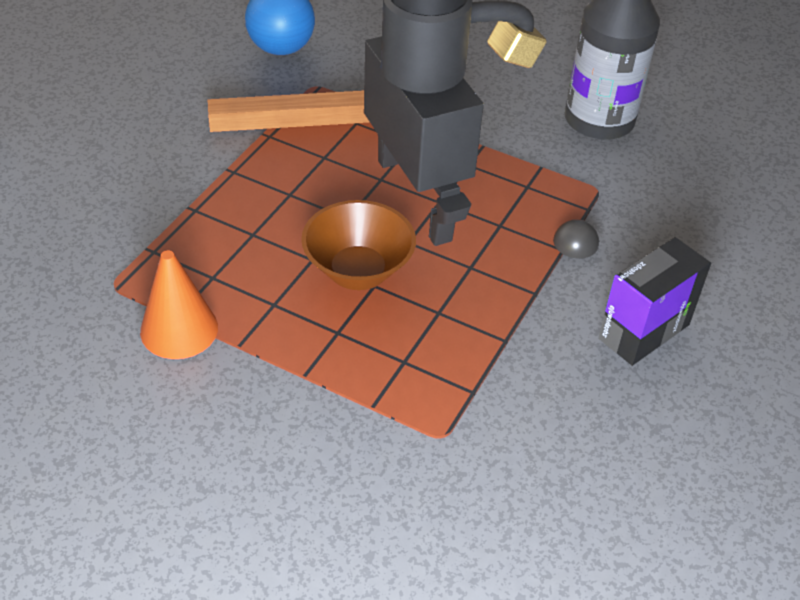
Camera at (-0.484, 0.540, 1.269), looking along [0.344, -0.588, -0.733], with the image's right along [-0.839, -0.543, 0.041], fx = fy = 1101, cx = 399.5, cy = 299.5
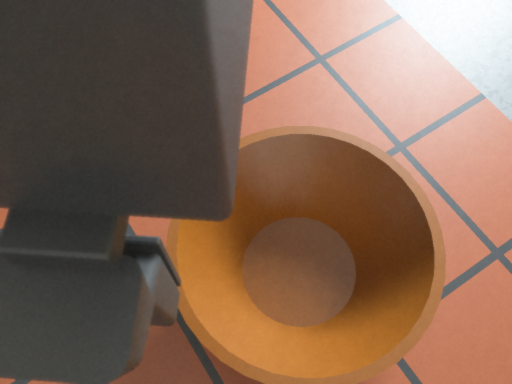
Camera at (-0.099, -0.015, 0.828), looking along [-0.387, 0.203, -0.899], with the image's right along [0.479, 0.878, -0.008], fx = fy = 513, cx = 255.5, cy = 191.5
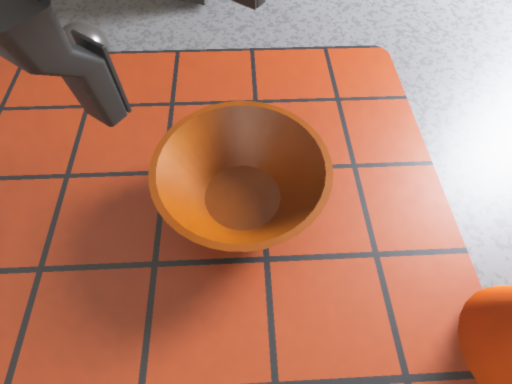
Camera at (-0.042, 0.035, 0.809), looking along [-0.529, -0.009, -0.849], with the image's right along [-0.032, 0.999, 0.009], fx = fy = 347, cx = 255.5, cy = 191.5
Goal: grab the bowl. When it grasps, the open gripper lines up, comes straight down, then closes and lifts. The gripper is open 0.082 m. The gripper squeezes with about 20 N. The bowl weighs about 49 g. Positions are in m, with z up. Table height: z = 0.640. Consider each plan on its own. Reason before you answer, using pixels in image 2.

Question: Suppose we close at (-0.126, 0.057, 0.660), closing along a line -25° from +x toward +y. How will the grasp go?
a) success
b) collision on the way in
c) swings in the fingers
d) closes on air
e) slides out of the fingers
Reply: Open fingertips: (386, 149) and (430, 378)
Their height above the table: 0.020 m
Way in: clear.
The fingers overlap it by 0.012 m from their tips.
They meet a corner or a slope.
That's too steep for friction to hold.
Answer: e

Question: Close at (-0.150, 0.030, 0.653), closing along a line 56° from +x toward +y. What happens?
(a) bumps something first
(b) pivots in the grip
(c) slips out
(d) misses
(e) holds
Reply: Open fingertips: (188, 229) and (414, 249)
Their height above the table: 0.013 m
Way in: a finger hits the bowl at (176, 228).
Answer: a
